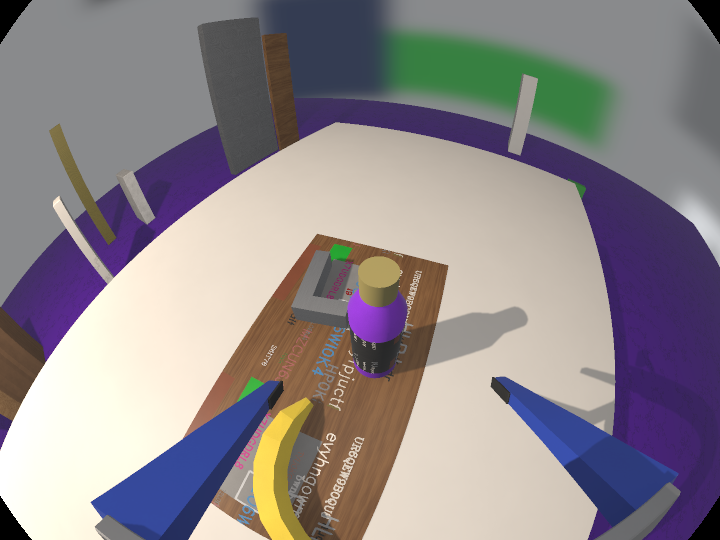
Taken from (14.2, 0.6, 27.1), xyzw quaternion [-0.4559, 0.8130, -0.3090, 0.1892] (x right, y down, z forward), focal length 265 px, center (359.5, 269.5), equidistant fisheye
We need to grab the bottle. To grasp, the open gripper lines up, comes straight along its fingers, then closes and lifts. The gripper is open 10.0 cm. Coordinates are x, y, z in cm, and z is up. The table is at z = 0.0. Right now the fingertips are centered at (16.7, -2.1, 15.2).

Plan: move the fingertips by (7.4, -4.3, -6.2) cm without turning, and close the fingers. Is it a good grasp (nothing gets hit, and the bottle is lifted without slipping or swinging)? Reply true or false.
true

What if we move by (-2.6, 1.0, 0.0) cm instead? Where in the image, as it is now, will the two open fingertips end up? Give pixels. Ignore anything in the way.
(287, 443) and (509, 433)

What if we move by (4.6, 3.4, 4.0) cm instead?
(165, 296) and (386, 303)
